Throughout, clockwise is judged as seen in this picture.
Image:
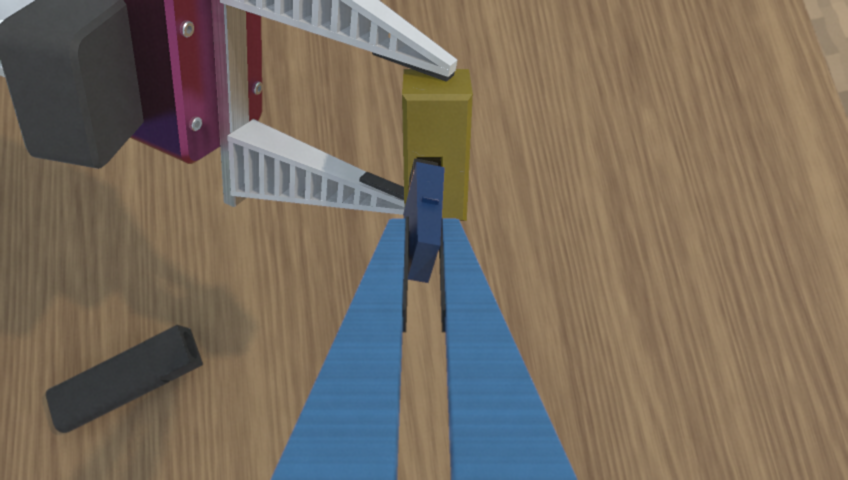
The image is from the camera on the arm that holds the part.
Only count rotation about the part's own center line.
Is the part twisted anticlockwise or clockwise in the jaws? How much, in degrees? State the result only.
Clockwise, 13°

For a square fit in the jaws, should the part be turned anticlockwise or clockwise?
Anticlockwise
